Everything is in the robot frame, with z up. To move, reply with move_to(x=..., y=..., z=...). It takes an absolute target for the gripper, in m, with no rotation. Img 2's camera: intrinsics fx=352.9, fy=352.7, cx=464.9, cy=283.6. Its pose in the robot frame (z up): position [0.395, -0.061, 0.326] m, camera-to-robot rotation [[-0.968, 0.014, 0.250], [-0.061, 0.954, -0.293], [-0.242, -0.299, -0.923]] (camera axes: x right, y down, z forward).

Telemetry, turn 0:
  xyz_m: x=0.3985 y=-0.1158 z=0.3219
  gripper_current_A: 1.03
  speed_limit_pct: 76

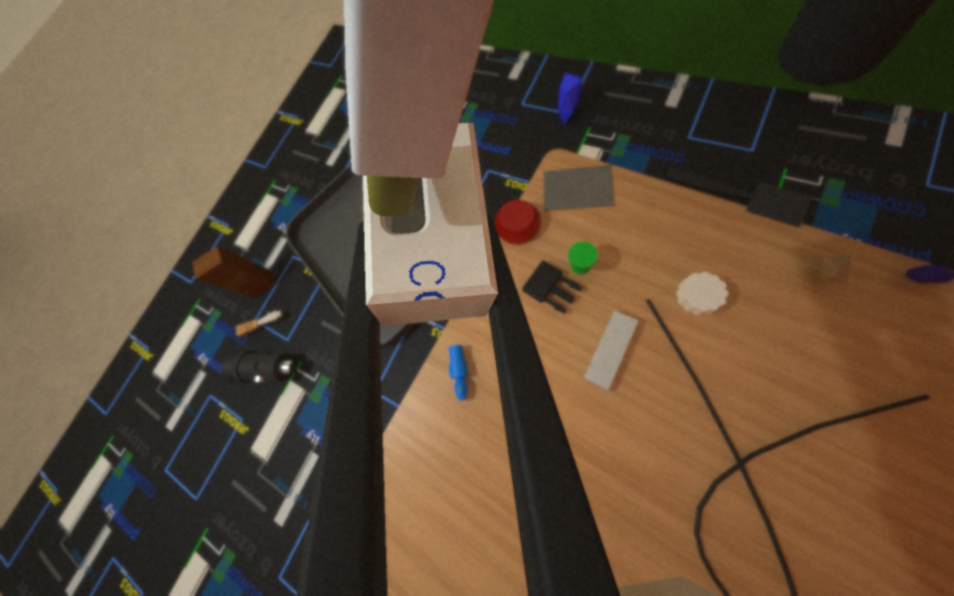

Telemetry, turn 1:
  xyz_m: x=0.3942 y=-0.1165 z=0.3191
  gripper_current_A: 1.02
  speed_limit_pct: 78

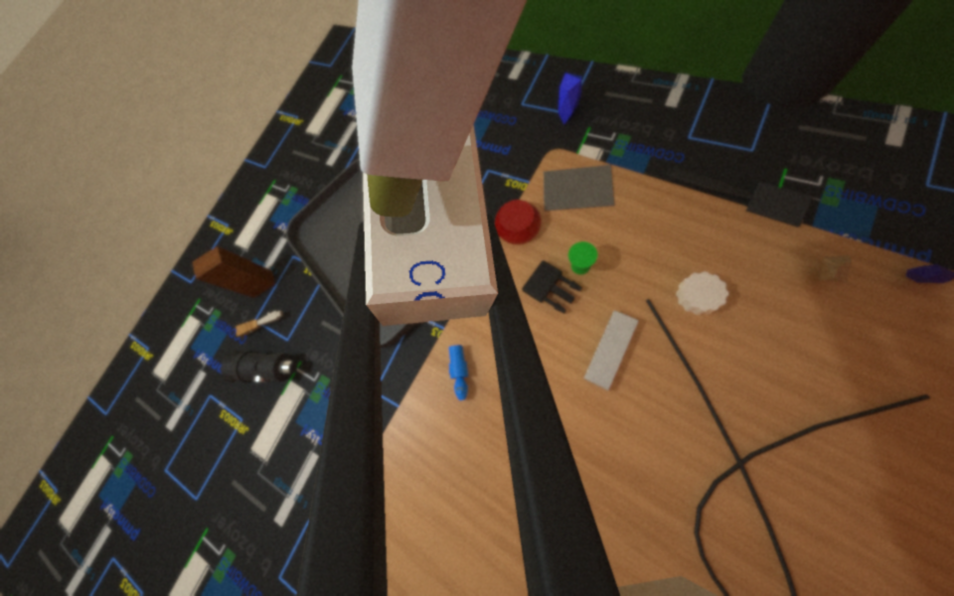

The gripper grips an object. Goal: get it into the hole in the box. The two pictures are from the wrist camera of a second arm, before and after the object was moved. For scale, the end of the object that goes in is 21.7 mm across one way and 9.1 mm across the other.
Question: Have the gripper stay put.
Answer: move_to(x=0.3942, y=-0.1165, z=0.3191)
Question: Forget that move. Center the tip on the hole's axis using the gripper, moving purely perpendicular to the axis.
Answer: move_to(x=0.3914, y=-0.1171, z=0.3182)
